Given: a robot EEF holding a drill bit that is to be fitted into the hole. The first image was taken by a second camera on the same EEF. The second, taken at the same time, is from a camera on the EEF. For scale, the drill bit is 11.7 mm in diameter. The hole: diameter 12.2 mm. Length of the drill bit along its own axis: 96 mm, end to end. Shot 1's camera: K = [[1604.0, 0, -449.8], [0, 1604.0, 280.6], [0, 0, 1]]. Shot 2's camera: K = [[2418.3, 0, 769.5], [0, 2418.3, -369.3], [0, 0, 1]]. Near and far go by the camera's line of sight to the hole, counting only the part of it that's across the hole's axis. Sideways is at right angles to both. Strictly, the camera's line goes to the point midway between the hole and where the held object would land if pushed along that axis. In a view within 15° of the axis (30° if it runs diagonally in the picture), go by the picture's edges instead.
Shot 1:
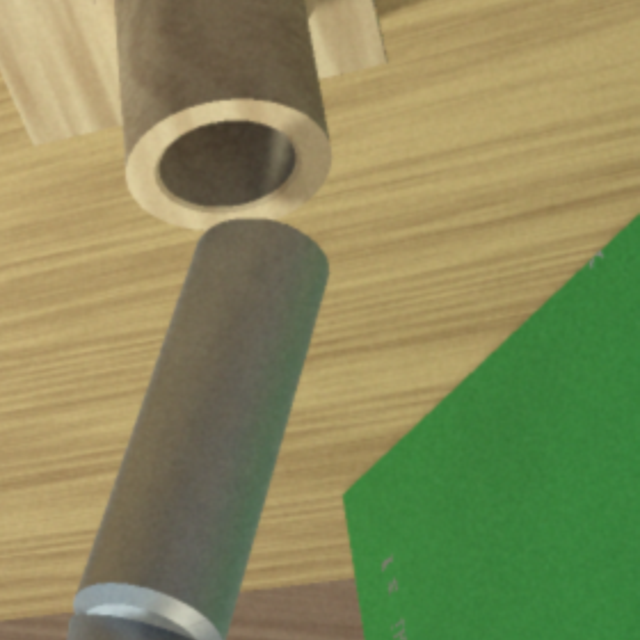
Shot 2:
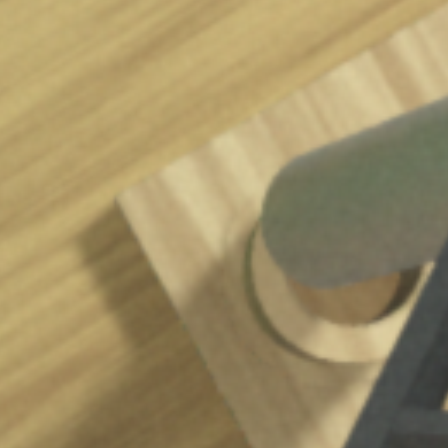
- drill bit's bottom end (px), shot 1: [264, 252]
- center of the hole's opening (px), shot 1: [226, 168]
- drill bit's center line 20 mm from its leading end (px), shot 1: [212, 417]
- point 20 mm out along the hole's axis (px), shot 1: [247, 333]
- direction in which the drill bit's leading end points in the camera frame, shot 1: [0.45, -0.73, 0.51]
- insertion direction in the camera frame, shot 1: [0.17, -0.77, 0.61]
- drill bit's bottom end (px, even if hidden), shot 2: [321, 220]
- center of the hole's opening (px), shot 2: [356, 255]
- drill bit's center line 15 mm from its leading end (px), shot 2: [388, 197]
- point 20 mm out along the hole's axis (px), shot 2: [375, 243]
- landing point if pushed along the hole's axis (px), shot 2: [316, 225]
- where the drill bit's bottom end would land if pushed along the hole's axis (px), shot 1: [256, 191]
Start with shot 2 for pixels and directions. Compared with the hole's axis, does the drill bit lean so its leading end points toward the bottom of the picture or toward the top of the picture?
down
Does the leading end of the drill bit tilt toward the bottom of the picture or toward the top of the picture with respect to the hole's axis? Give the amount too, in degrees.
4° down
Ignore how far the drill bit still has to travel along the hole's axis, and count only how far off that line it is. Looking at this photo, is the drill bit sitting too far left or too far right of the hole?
It's sitting too far left.
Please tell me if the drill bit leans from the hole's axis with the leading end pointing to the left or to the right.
left
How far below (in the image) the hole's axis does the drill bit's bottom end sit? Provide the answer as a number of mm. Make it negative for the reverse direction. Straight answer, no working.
-2.5
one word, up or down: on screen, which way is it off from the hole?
up
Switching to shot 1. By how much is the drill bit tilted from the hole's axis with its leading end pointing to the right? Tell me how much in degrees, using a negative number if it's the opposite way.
17
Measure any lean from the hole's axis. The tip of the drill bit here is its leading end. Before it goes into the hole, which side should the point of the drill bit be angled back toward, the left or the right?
It should be angled back toward the left.
